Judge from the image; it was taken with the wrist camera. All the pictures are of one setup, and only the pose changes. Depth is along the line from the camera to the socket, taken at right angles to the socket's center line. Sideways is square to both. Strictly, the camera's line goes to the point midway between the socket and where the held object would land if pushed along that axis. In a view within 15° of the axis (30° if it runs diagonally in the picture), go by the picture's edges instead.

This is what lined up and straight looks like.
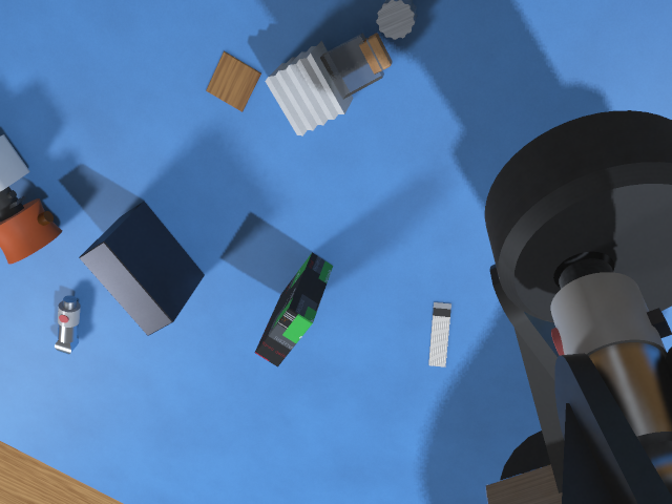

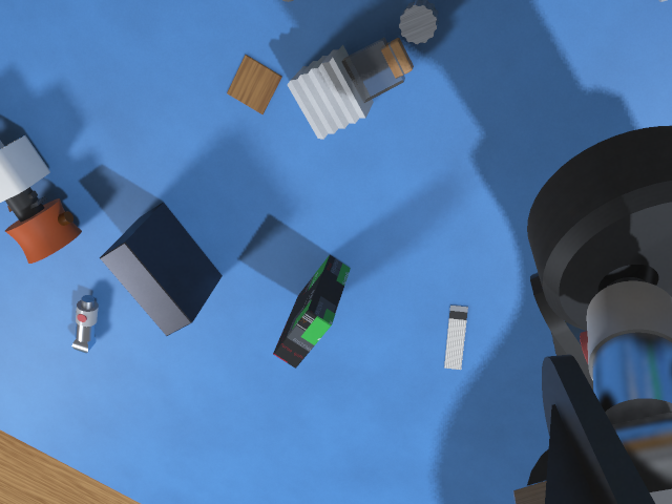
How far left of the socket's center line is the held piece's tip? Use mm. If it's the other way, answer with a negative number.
0.6

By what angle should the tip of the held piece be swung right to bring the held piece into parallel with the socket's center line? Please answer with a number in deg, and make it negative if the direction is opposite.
-7
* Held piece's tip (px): [629, 297]
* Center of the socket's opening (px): [628, 284]

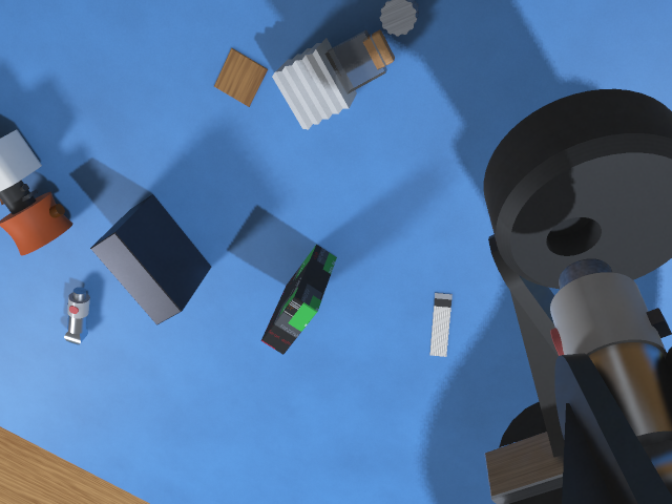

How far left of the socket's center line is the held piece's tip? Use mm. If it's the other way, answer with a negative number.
0.6

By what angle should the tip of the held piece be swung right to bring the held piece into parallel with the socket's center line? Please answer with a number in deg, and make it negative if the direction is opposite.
0
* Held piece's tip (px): [584, 276]
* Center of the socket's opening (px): [573, 237]

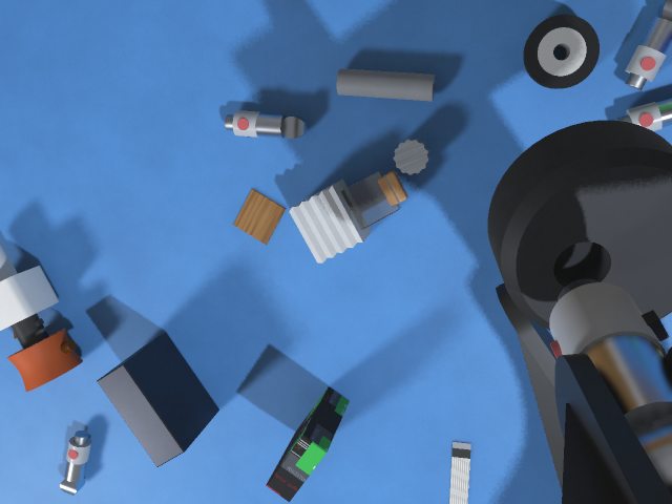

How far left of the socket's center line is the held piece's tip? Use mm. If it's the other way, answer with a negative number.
2.7

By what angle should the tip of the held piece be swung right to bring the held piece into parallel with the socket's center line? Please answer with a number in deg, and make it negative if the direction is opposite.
0
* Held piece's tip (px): [582, 299]
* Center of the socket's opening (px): [582, 266]

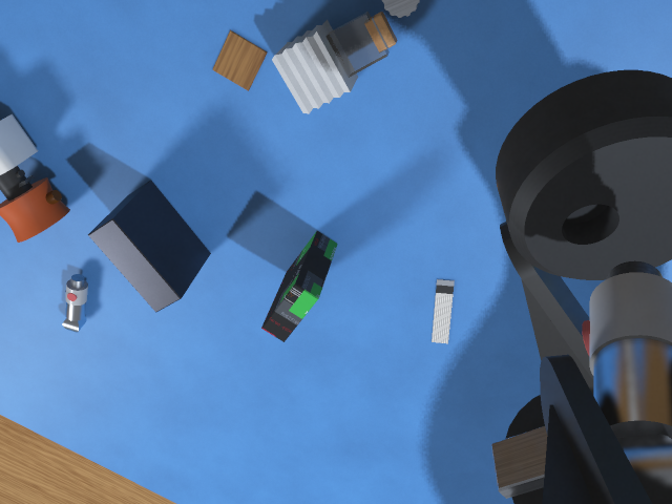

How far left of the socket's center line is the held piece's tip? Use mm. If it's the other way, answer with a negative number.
-3.3

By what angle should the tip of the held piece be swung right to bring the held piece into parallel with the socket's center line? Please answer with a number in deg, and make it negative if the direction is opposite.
-13
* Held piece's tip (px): [634, 279]
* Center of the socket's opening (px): [590, 225]

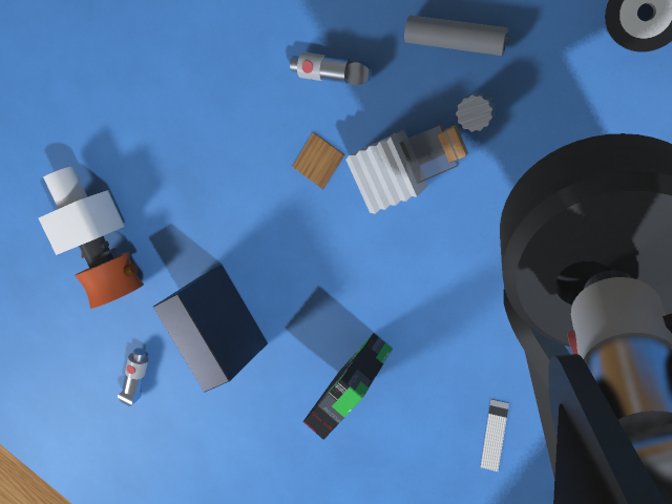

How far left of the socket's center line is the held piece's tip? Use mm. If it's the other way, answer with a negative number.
-3.8

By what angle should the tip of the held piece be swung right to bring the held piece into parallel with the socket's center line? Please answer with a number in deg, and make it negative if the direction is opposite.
0
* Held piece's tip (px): [609, 289]
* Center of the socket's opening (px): [585, 284]

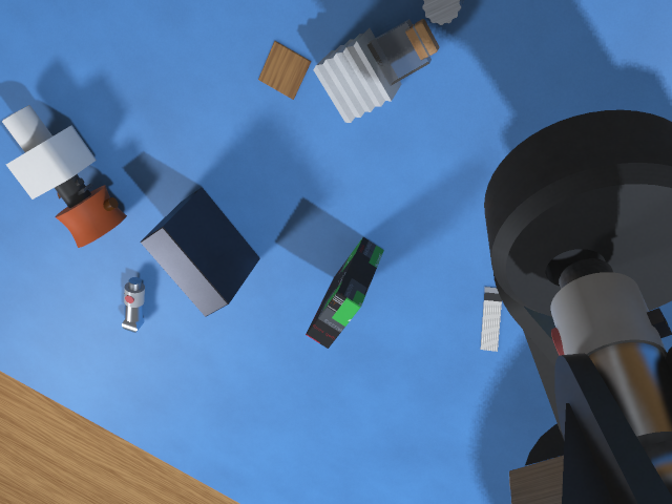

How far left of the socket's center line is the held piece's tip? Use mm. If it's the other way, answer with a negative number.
-1.3

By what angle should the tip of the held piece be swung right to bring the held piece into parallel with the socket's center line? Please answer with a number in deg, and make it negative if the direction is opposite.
4
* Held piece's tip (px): [585, 275]
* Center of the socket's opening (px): [575, 268]
